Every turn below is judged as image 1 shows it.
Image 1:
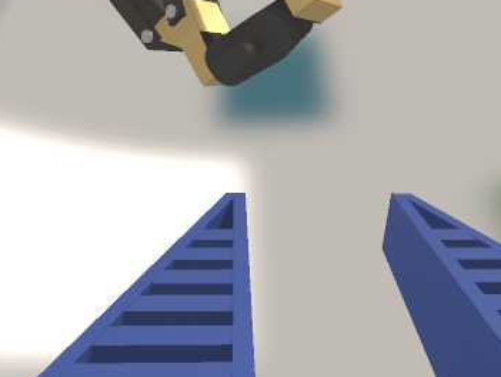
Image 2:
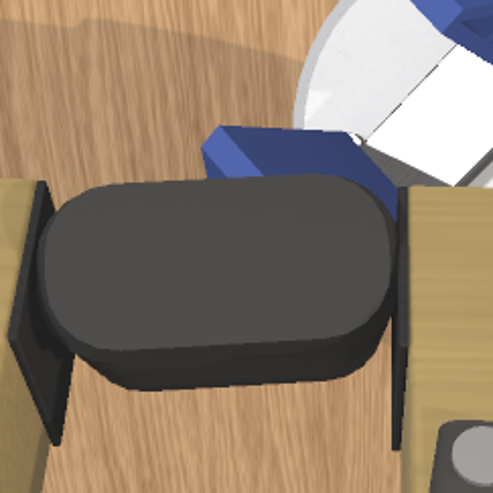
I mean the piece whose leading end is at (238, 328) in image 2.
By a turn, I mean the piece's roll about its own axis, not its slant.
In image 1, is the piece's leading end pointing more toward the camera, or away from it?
Toward
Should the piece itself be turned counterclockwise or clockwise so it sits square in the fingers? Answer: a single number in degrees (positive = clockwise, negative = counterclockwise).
-5
